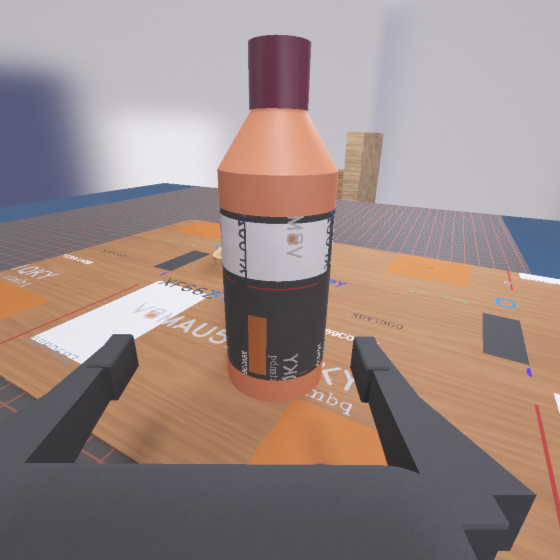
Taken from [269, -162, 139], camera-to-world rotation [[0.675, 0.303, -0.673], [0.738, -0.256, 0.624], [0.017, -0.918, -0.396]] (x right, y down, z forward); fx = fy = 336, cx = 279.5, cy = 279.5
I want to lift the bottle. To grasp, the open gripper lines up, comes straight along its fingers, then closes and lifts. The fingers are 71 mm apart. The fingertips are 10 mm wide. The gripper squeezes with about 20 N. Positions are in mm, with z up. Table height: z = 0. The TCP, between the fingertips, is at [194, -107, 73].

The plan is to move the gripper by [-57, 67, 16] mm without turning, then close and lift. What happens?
It's held firmly, and lifts cleanly.

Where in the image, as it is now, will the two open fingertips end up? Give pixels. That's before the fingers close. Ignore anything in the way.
[215, 232] and [344, 234]

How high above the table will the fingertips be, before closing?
89 mm

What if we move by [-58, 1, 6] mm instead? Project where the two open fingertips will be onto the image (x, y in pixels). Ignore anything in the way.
[85, 280] and [246, 282]

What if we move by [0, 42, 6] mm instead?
[240, 297] and [416, 299]
